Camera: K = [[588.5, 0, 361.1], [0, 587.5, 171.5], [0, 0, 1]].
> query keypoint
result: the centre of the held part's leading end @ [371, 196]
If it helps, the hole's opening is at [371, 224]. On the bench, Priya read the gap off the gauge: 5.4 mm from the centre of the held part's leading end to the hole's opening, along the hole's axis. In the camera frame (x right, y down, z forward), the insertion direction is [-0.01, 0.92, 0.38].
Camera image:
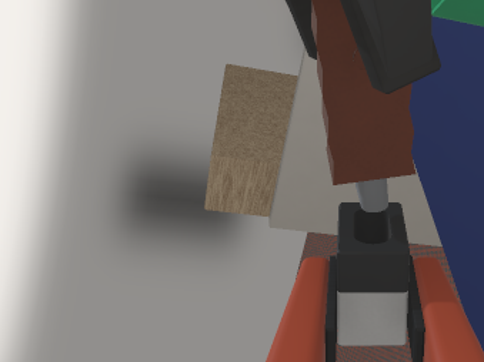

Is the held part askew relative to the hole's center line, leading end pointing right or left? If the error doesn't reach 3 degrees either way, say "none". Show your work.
Leading end at [371, 196]
30 mm back along its center line: [360, 67]
If it were straight, that would be at [373, 64]
The difference has a component of 13.1 px left
At about 4.9 px/mm, that's 13.1 / 4.9 = 2.7 mm
Its rear end leans asin(2.7 / 30) = 5° that way, so its leading end points right
Answer: right
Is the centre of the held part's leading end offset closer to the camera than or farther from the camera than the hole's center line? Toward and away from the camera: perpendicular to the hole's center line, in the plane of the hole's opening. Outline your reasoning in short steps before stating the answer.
Leading end at [371, 196], hole at [371, 224]
Gap along the axis ≈ 5.4 mm
Pushed straight in, it lands at [371, 217]
Its miss has a component of 7.1 px farther from the camera
Scale that way ≈ 2.03 px/mm
Offset = 7.1 / 2.03 = 3.5 mm
Answer: farther
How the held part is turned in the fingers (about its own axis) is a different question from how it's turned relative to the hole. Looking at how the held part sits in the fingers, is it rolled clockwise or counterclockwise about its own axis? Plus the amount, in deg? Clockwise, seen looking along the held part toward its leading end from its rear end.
clockwise, 12 degrees
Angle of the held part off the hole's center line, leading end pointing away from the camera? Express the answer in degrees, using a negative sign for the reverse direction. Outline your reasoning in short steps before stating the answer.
Leading end at [371, 196]
30 mm back along its center line: [360, 67]
If it were straight, that would be at [373, 64]
The difference has a component of 2.4 px closer to the camera
At about 1.05 px/mm, that's 2.4 / 1.05 = 2.3 mm
Its rear end leans asin(2.3 / 30) = 4° that way, so its leading end points farther from the camera
Answer: +4
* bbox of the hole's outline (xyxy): [353, 208, 391, 243]
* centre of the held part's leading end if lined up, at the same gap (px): [372, 203]
